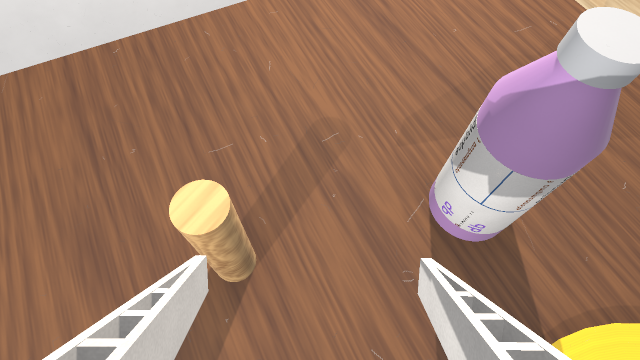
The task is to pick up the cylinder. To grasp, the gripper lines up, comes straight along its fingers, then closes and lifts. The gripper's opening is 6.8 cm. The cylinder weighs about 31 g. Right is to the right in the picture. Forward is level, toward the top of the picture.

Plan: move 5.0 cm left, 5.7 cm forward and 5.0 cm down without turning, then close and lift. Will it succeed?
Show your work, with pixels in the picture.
Open fingertips: [148, 185] and [282, 186]
Their height above the table: 7.6 cm
Way in: clear.
The fingers overlap it by 2.4 cm from their tips.
Width at the pads: 2.6 cm
Once gripped, the pads press on it head-on.
Weight: about 31 g
Center of mass: [221, 239]
The pads can hold that.
Answer: Yes.

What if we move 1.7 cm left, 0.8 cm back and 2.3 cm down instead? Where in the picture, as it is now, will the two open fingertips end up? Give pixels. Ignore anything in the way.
[172, 309] and [359, 311]

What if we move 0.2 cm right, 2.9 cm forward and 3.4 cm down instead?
[240, 226] and [396, 228]

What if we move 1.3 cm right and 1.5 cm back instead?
[245, 323] and [469, 325]

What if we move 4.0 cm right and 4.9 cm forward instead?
[329, 146] and [505, 148]

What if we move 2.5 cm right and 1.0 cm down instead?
[286, 281] and [481, 283]

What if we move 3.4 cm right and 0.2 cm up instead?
[313, 272] and [525, 275]

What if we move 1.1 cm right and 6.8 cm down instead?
[265, 308] and [406, 310]
